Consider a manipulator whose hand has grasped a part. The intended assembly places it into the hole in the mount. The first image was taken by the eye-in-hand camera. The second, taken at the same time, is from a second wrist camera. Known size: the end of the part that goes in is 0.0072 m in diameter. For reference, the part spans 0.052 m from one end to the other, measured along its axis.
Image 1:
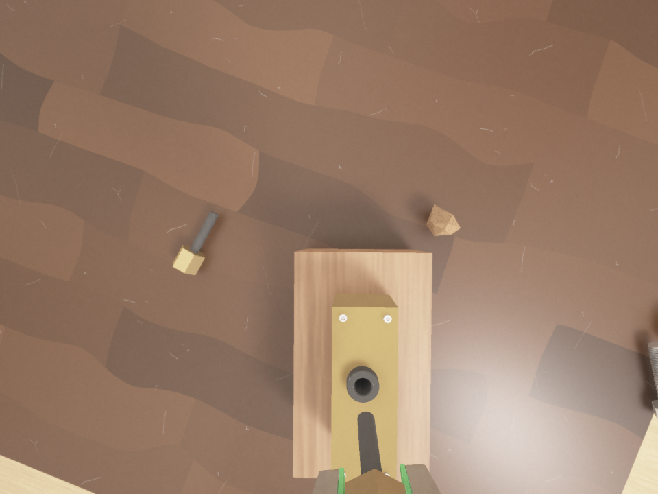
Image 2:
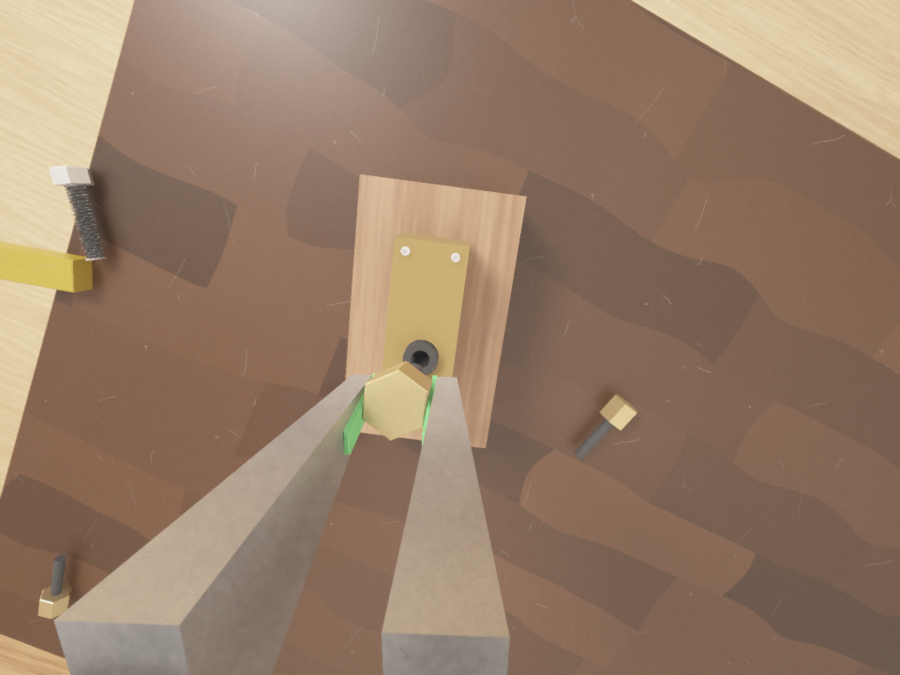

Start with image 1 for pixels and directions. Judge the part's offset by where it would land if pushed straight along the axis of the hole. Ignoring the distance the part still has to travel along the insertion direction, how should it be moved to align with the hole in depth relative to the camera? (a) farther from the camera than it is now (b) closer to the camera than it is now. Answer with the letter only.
b

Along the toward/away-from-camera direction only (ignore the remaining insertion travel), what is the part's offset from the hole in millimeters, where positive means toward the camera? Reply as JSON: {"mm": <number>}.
{"mm": -3}

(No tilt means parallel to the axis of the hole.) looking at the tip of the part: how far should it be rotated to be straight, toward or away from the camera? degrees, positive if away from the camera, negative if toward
+9°
